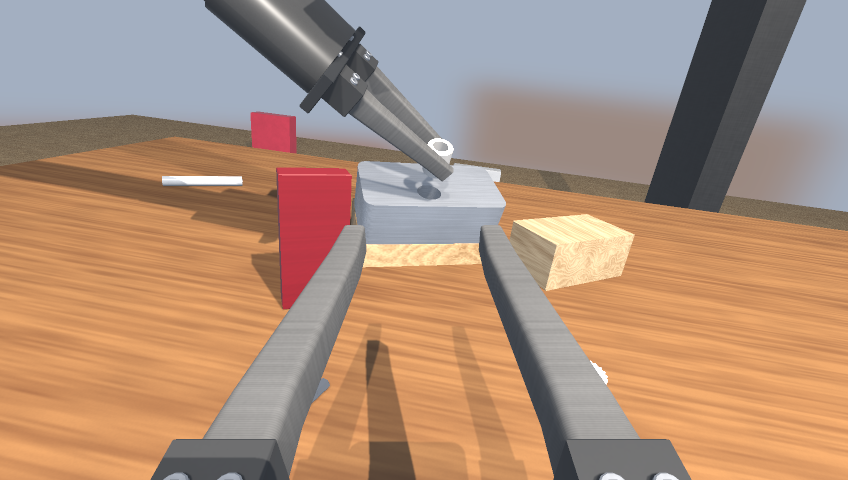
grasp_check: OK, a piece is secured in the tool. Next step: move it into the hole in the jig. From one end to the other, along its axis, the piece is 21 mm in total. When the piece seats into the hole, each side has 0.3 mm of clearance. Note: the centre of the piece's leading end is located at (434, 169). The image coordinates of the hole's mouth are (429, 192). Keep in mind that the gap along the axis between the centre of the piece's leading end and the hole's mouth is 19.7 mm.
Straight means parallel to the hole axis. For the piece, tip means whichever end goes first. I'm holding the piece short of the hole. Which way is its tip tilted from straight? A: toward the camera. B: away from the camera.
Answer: B

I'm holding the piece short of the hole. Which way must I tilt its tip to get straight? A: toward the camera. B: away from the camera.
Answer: A

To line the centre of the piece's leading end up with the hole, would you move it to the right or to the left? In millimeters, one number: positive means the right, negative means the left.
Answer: 0.0
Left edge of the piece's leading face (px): (422, 166)
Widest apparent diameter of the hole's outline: 25 px
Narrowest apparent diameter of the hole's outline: 13 px
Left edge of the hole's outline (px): (417, 189)
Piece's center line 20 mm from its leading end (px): (440, 147)
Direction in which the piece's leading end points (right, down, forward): [-0.18, 0.61, 0.77]
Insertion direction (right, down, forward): [-0.19, 0.74, 0.64]
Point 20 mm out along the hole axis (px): (434, 169)
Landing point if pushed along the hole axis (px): (429, 192)
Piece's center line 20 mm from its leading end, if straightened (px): (440, 145)
